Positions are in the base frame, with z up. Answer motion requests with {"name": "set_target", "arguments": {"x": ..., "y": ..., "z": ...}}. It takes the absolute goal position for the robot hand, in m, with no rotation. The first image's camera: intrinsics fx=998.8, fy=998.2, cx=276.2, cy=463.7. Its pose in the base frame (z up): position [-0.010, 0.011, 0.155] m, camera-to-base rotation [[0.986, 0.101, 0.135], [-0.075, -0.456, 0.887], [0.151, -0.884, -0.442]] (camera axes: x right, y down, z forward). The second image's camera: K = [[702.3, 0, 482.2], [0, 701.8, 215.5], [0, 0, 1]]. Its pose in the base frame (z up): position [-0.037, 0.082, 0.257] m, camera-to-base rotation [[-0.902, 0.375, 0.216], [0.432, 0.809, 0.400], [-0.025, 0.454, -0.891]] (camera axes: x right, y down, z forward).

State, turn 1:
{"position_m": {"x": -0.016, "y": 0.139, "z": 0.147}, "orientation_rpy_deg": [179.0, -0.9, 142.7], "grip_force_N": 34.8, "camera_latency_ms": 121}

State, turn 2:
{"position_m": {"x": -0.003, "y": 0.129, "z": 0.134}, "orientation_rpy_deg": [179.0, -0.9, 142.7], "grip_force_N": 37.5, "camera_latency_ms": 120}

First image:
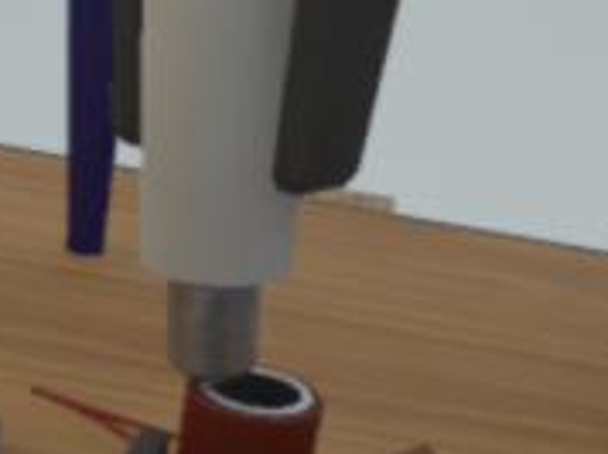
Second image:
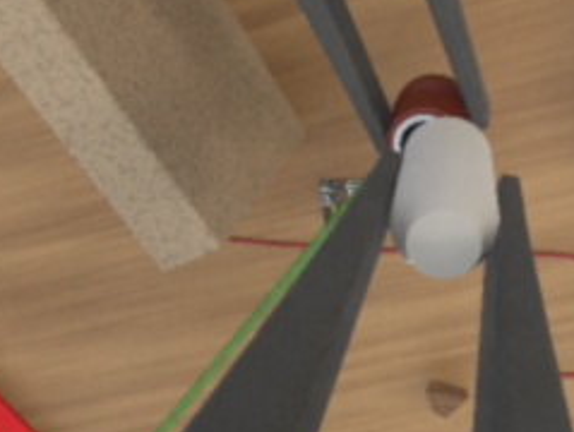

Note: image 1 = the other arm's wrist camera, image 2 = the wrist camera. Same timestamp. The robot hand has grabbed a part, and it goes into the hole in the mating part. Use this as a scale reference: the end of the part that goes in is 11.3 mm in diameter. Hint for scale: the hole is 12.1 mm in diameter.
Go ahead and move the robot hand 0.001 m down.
{"name": "set_target", "arguments": {"x": -0.003, "y": 0.129, "z": 0.133}}

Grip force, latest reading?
37.5 N

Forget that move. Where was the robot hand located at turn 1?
{"x": -0.016, "y": 0.139, "z": 0.147}

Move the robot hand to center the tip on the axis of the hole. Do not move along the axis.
{"name": "set_target", "arguments": {"x": 0.003, "y": 0.129, "z": 0.134}}
